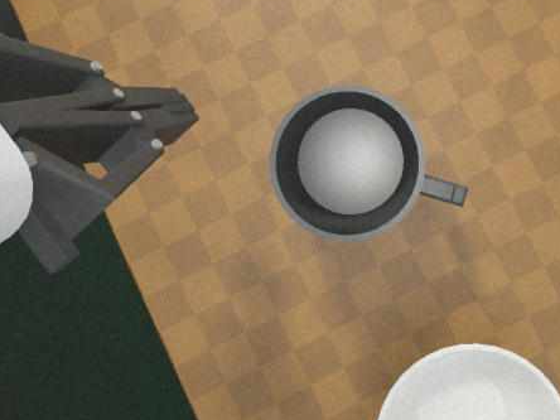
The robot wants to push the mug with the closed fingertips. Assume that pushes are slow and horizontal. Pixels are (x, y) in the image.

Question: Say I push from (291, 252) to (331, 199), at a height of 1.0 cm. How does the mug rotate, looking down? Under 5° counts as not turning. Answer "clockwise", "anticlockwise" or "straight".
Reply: straight
